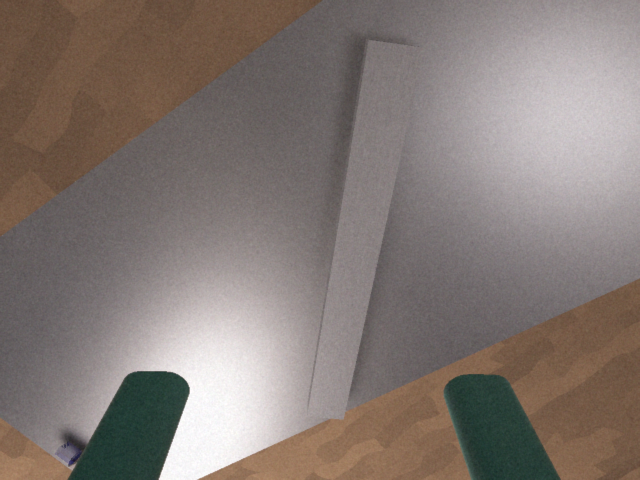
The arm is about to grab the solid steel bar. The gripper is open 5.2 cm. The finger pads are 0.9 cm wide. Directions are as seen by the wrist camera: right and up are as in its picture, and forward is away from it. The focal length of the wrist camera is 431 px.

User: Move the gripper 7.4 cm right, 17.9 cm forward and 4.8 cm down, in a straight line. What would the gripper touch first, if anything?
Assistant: Nothing

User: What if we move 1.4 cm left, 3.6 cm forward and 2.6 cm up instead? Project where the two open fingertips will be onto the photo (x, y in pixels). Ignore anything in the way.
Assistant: [181, 252] and [359, 254]

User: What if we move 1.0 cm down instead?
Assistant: [191, 432] and [441, 435]

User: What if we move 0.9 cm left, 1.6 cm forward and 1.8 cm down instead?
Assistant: [175, 434] and [386, 436]

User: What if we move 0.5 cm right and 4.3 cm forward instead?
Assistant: [248, 337] and [417, 339]

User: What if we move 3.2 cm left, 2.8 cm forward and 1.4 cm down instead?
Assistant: [104, 401] and [294, 403]

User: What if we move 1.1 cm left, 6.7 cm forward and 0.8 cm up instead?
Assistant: [215, 298] and [358, 300]

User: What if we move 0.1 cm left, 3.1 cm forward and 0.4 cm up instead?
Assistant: [220, 330] and [406, 332]
